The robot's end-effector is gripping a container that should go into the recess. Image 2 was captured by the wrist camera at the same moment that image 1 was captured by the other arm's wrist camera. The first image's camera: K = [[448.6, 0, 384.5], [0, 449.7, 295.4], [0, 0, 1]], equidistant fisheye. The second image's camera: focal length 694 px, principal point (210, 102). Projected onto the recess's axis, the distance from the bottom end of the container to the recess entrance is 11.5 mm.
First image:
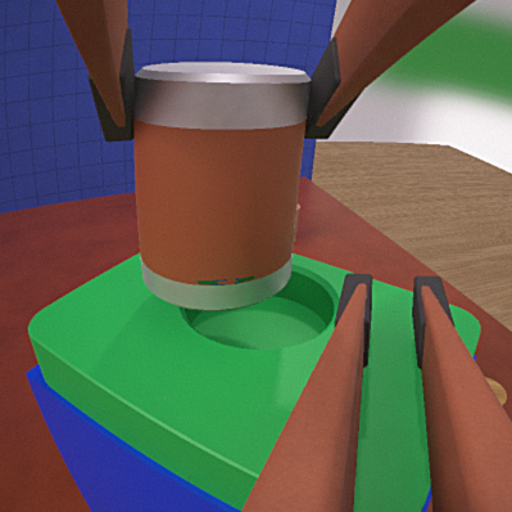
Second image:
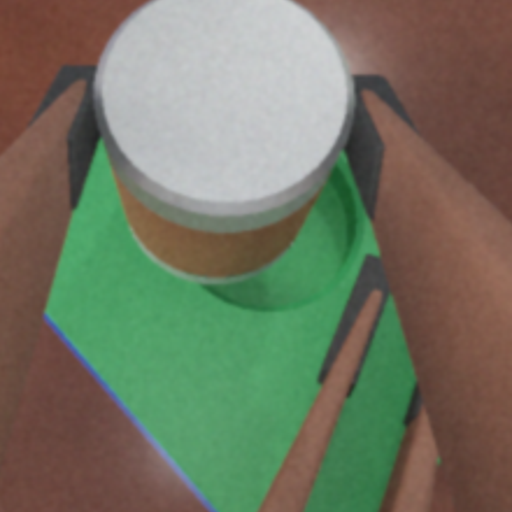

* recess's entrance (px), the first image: (259, 297)
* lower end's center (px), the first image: (216, 272)
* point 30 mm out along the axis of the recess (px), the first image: (262, 222)
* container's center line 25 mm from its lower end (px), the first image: (216, 204)
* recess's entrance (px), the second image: (265, 209)
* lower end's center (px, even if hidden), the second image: (215, 193)
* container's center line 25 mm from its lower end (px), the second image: (217, 162)
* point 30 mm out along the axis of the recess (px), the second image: (276, 176)
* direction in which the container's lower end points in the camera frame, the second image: [-0.02, 0.43, 0.90]
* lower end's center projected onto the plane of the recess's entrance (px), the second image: (214, 205)
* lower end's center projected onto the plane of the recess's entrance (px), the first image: (217, 299)
